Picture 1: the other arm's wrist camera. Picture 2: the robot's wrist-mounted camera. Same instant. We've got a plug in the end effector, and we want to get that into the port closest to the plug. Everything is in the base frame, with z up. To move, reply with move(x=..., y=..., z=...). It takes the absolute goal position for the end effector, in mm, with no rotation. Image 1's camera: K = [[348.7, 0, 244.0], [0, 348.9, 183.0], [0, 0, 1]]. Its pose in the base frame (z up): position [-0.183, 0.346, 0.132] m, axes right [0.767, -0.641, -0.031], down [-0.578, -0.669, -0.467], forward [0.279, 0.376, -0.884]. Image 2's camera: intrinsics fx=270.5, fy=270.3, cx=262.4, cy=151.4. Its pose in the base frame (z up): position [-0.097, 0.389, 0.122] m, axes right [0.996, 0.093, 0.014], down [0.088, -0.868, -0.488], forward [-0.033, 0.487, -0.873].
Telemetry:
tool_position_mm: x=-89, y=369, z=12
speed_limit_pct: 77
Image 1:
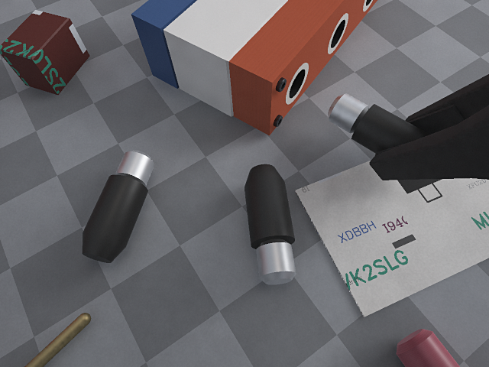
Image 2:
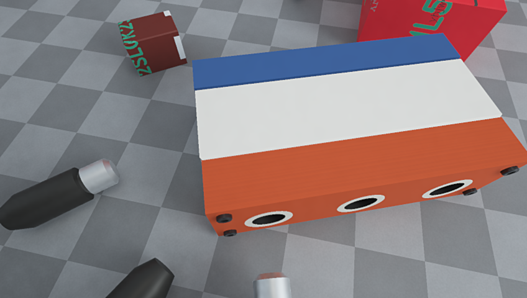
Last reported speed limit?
77%
